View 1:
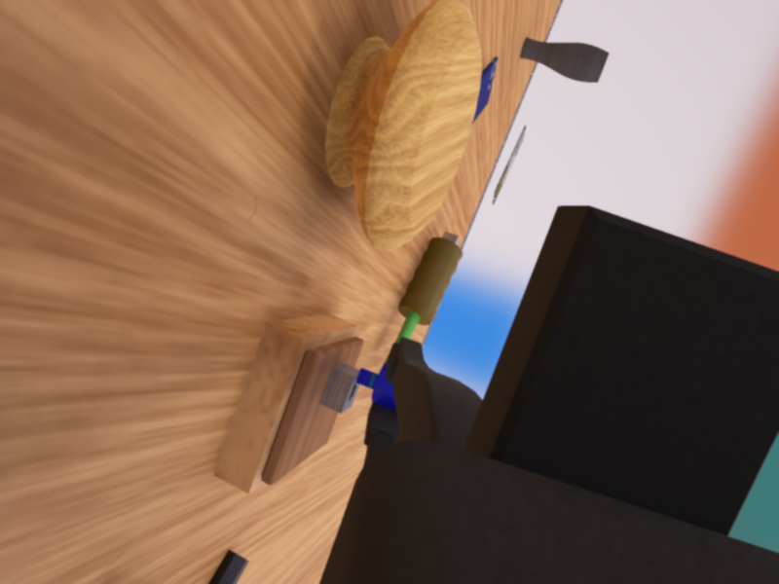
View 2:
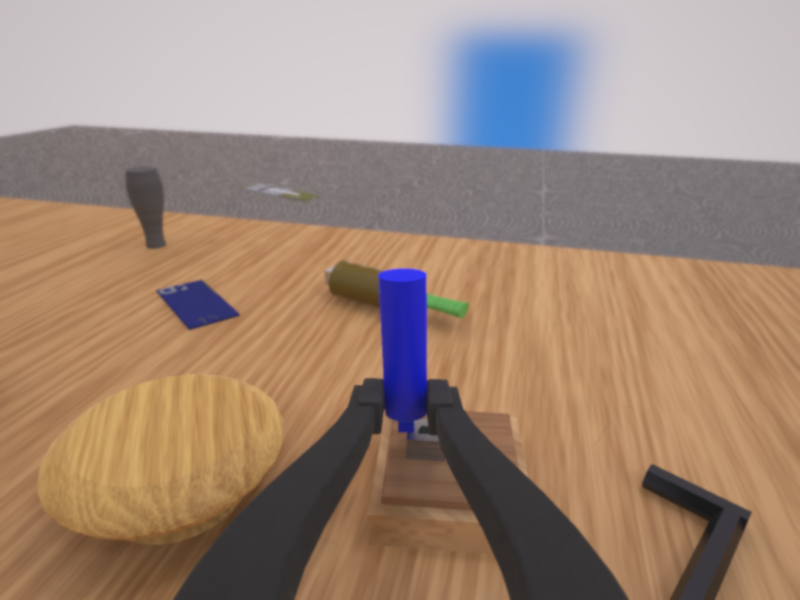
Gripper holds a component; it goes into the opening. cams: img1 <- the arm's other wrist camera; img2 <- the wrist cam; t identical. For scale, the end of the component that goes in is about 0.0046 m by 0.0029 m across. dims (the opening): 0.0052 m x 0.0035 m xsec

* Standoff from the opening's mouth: 0.0002 m
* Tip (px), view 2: x=406, y=429
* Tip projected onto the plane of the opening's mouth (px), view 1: x=359, y=374
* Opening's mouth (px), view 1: x=352, y=392
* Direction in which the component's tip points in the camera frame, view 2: [0.02, 0.90, 0.44]
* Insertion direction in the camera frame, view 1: [-0.90, -0.36, 0.24]
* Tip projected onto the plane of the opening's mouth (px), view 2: x=406, y=430
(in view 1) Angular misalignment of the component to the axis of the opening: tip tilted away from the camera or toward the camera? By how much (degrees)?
Away, 1.2°
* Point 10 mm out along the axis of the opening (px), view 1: x=384, y=406
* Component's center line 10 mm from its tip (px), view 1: x=391, y=387
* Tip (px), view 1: x=359, y=374
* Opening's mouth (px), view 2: x=426, y=429
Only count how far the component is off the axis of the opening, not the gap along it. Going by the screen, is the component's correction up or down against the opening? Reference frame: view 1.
The correction is down on the screen.
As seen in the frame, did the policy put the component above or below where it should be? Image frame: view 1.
Above
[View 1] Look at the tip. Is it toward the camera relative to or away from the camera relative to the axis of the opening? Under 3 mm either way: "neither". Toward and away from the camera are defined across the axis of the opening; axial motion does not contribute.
neither
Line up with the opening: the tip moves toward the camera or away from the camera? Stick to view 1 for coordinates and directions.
Away
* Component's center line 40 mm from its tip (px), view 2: x=403, y=303
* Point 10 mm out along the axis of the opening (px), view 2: x=428, y=401
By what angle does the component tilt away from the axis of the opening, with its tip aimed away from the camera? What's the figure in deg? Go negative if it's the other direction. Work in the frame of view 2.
0.6
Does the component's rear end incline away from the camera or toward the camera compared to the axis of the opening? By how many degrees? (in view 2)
Toward, 0.6°
